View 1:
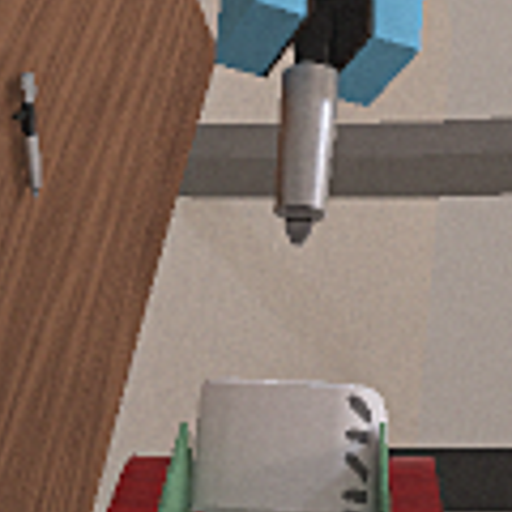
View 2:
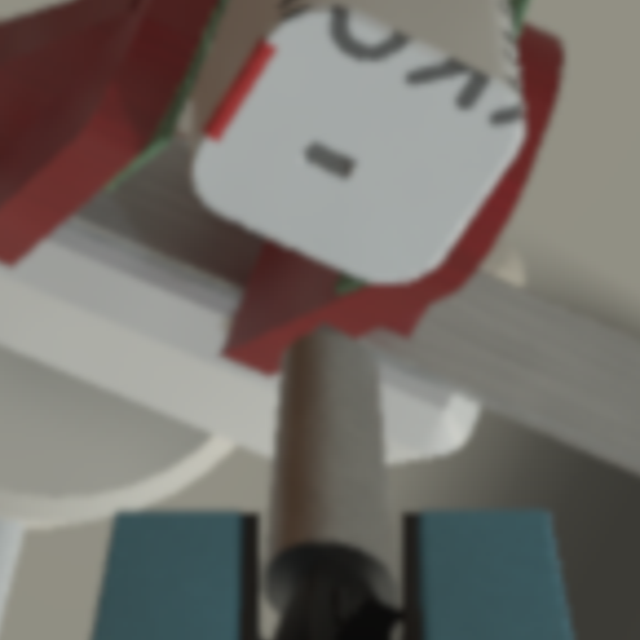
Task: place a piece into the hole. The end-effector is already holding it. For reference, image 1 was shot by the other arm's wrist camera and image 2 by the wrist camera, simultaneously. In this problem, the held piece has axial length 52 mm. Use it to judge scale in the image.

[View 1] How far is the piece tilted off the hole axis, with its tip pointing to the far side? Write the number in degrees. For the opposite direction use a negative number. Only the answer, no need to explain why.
0

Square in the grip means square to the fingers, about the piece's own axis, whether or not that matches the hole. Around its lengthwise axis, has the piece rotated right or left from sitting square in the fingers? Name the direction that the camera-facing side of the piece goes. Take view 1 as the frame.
Left
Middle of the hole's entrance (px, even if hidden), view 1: (284, 398)
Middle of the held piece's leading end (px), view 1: (297, 243)
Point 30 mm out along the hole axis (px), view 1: (302, 188)
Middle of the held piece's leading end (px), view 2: (330, 330)
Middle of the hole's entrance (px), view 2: (329, 160)
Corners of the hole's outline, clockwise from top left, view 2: (311, 140), (358, 162), (346, 180), (299, 158)
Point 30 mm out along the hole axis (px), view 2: (331, 404)
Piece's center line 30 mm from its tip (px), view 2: (329, 627)
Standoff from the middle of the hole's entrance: 21.6 mm
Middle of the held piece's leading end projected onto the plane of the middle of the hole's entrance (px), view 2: (328, 160)
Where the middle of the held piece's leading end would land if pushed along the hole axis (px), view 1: (284, 398)

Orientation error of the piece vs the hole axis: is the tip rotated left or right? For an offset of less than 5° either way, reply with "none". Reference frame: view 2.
none
